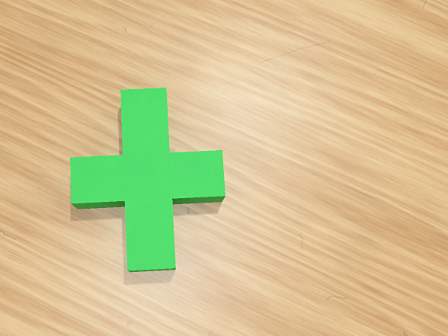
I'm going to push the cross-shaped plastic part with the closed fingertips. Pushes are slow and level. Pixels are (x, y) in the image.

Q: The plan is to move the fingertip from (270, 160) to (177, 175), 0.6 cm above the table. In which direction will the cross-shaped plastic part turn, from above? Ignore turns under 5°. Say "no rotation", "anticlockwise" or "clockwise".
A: no rotation
